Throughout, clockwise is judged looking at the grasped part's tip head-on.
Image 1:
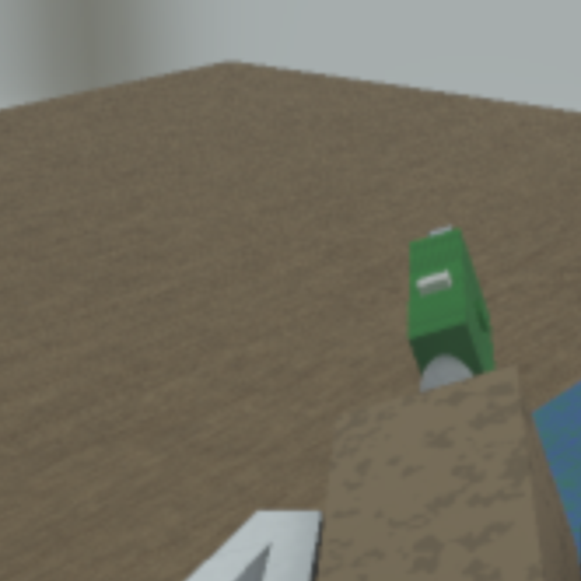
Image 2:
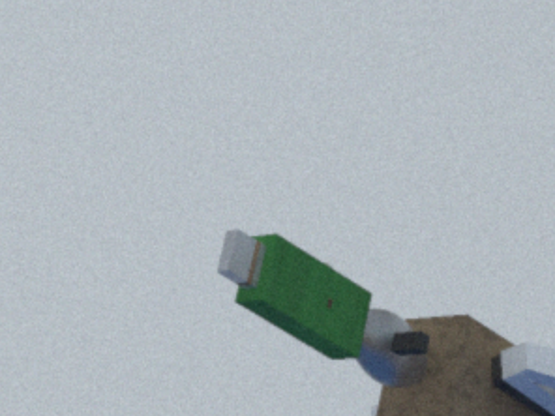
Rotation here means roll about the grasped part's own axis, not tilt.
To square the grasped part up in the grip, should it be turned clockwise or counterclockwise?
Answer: counterclockwise
